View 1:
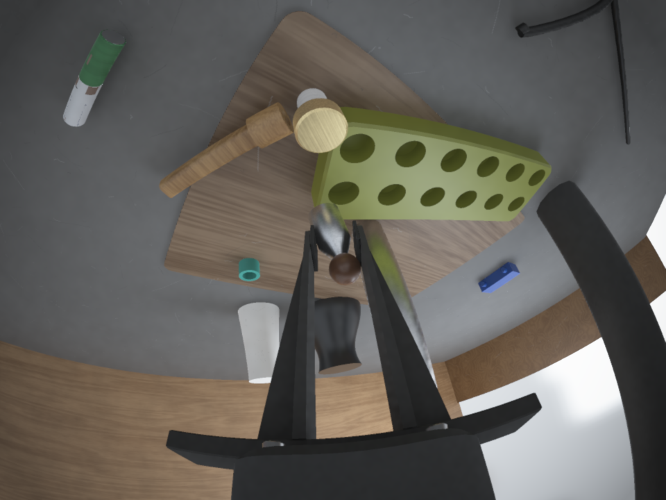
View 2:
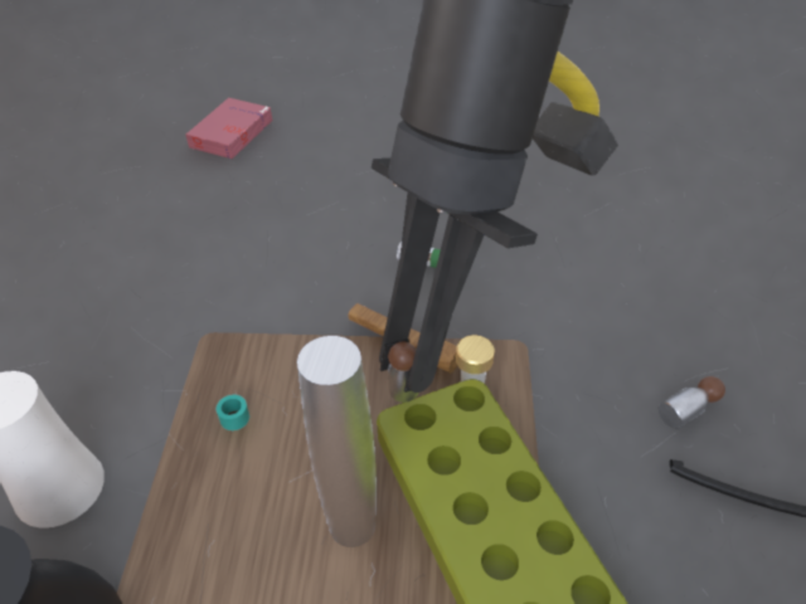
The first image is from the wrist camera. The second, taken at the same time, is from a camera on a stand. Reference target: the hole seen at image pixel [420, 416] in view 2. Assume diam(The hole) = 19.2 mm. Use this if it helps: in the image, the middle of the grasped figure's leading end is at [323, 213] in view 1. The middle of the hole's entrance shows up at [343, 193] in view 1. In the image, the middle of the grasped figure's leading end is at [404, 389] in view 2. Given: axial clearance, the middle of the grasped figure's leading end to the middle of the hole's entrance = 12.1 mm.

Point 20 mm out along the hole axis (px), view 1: [351, 218]
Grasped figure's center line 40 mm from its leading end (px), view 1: [346, 274]
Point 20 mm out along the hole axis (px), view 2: [420, 396]
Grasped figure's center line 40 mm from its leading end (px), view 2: [403, 353]
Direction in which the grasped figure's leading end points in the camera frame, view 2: [0.01, 0.58, 0.81]
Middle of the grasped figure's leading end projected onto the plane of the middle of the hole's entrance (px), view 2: [404, 401]
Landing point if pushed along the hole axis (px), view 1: [319, 198]
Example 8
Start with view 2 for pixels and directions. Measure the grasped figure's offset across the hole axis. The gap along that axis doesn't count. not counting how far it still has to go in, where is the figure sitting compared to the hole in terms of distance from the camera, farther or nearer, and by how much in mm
farther, 11.4 mm
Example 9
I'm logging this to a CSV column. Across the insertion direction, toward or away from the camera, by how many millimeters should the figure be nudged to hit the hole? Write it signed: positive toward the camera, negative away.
11.4
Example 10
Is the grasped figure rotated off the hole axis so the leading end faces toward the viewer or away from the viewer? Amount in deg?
Away, 9 degrees
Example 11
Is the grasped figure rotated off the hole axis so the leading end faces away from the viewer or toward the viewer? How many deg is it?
Away, 9 degrees
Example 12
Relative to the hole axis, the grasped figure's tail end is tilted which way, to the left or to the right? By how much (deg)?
0 degrees
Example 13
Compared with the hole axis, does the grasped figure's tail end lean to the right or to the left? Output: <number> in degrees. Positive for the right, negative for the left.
0
